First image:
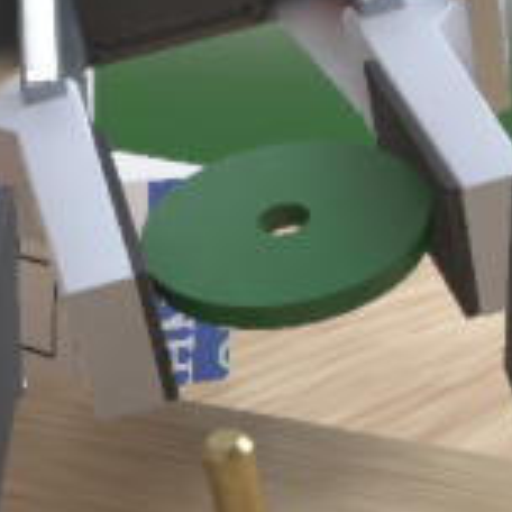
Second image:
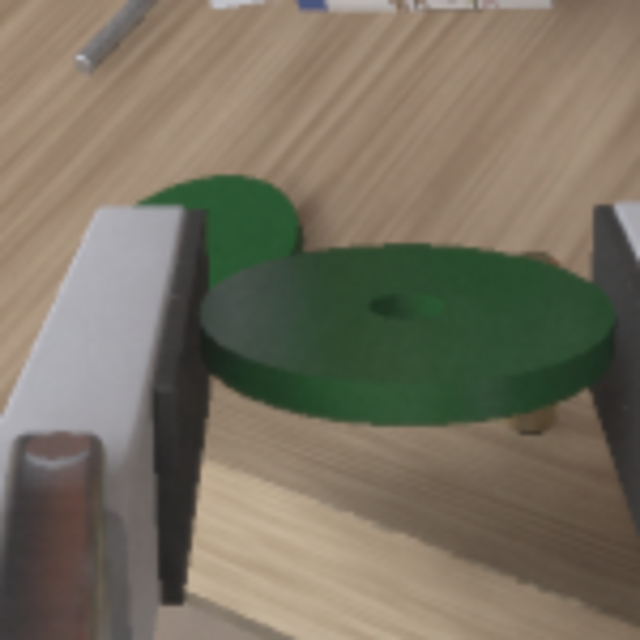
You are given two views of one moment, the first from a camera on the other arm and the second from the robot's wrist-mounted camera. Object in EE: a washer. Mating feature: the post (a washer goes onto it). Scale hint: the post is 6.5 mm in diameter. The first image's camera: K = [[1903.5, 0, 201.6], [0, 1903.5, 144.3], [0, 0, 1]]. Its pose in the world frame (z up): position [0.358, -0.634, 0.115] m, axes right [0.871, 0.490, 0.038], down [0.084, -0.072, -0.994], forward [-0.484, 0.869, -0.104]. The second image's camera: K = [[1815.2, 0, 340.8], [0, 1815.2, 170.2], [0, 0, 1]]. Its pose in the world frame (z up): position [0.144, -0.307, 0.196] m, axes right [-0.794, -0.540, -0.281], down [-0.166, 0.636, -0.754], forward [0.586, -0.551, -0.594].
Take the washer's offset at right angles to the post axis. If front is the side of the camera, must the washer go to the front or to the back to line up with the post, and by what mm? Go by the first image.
To the front, 36.2 mm.
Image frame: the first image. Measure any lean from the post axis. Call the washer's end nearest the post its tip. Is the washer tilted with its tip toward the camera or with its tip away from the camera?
It's tilted 2.2° with its tip away from the camera.
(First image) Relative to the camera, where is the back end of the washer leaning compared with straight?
Toward the camera
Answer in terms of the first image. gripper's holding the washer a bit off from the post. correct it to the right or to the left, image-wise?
to the left
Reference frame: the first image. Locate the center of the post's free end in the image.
(223, 439)
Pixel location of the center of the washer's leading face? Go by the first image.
(288, 242)
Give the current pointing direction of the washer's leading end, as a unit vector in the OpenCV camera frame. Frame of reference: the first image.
[0.18, 0.85, 0.50]
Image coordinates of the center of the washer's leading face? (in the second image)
(406, 346)
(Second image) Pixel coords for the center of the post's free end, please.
(535, 257)
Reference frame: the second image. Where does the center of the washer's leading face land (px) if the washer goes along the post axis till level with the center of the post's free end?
(406, 380)
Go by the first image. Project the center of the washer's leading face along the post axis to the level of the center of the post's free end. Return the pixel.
(292, 264)
